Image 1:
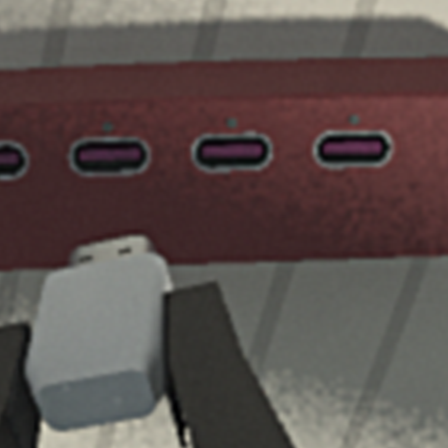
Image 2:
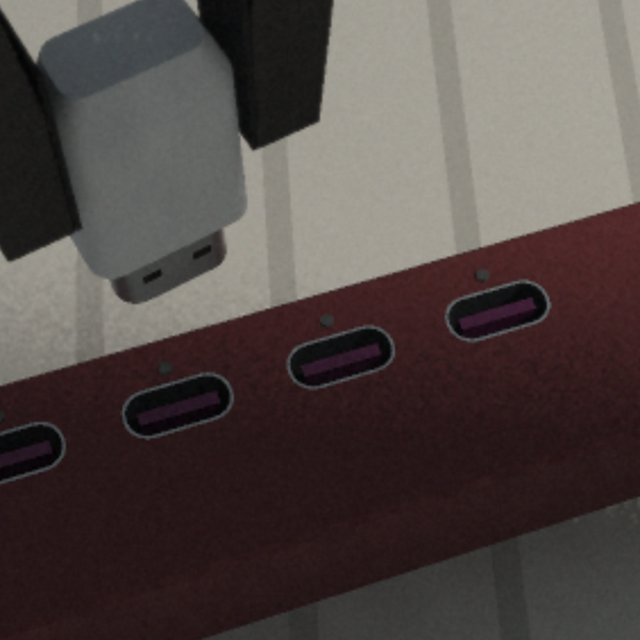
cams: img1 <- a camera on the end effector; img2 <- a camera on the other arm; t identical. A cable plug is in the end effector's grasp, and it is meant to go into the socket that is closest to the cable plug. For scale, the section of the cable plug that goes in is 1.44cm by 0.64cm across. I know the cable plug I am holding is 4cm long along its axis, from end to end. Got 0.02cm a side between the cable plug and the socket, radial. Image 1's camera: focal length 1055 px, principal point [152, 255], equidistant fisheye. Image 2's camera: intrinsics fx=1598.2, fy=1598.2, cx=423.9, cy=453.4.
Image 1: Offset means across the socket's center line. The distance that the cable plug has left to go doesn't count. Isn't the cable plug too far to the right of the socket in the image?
Yes

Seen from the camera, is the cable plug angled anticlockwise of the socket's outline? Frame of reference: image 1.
Yes

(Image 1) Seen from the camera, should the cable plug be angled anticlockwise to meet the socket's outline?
No

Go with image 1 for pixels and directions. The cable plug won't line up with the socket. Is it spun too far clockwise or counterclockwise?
It's spun 11° too far counterclockwise.

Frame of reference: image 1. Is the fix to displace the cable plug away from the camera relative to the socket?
No

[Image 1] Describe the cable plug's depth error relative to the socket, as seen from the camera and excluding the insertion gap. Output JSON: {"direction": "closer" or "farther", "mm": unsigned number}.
{"direction": "farther", "mm": 2}
